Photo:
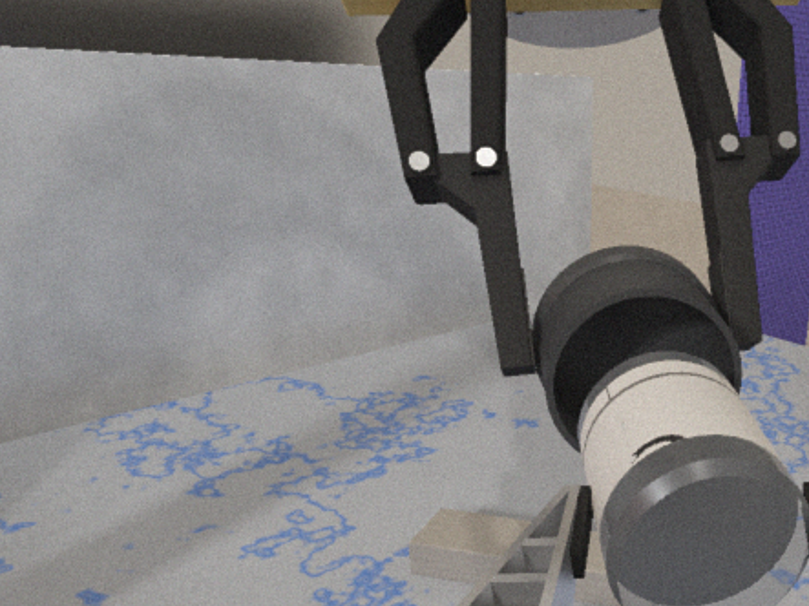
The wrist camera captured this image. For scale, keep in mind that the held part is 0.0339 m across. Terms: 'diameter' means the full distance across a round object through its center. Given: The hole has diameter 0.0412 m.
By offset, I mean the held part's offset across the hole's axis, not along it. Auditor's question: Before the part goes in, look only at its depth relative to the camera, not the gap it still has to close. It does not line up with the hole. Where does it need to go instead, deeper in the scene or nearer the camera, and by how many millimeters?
Nearer the camera, 2.1 mm
